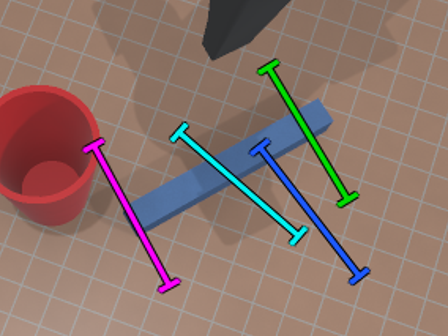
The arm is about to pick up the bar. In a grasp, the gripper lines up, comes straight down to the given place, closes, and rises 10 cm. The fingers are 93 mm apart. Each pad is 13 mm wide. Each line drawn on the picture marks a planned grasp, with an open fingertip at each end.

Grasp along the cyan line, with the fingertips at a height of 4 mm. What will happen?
It's held firmly, and lifts cleanly.
